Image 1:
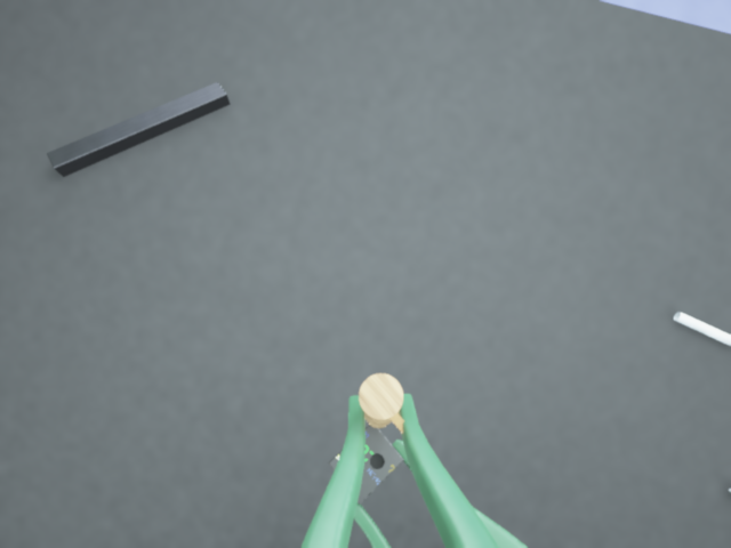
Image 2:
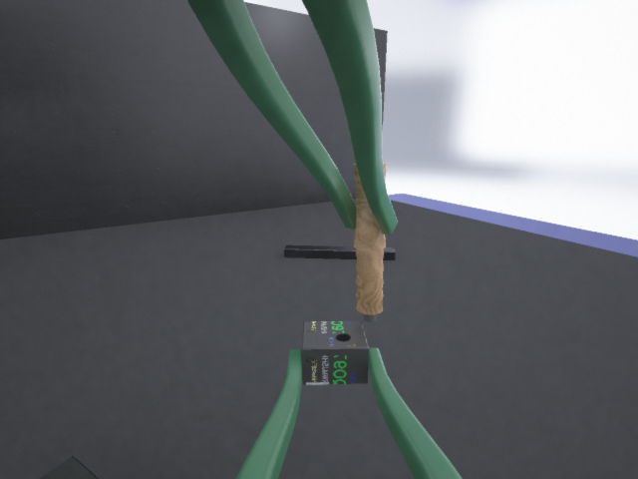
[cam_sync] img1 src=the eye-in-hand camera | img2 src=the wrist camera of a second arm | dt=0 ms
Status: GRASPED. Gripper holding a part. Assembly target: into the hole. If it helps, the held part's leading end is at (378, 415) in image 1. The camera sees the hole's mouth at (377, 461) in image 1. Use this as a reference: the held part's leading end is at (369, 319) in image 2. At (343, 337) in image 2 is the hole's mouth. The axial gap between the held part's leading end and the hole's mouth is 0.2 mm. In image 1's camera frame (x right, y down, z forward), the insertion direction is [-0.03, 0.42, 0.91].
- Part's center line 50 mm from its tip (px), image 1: (380, 402)
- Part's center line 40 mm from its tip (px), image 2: (369, 230)
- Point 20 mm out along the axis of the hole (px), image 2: (343, 290)
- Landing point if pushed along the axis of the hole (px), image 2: (369, 320)
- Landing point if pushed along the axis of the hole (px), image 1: (378, 415)
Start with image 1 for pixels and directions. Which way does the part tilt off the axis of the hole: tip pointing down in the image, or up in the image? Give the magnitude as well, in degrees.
Up, 1 degree
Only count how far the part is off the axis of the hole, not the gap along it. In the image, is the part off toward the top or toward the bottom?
Top
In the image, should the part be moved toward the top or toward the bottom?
Bottom
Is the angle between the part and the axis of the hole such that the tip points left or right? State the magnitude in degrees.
Right, 2 degrees
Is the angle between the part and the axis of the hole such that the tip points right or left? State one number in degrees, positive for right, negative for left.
2
